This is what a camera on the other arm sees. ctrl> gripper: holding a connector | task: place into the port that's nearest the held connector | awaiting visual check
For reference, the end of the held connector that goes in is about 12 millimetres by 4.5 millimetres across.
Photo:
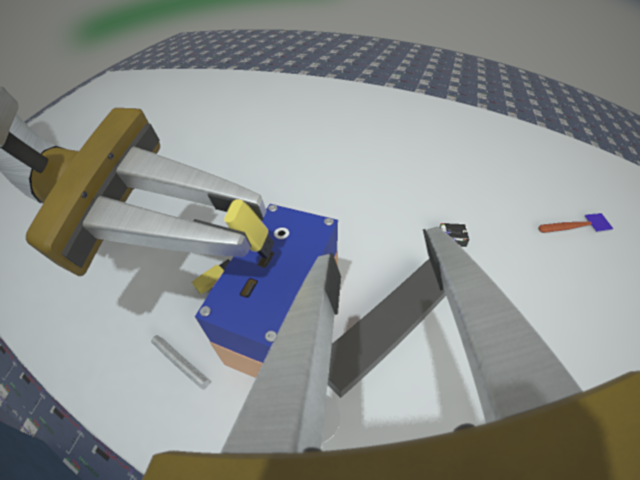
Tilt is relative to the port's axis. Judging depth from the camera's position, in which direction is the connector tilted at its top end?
Toward the camera's position

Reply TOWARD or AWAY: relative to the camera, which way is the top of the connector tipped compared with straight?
TOWARD

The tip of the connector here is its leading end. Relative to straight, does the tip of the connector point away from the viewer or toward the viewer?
away

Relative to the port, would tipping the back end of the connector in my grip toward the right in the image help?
Yes

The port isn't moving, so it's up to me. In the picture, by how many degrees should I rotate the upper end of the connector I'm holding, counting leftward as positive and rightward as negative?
-20.8°

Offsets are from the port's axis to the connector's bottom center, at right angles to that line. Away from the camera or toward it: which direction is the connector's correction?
Away from the camera.

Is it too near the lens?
Yes

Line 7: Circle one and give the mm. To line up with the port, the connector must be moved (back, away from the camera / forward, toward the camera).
Back, away from the camera, 5 mm

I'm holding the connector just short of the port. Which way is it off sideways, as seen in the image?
Right.
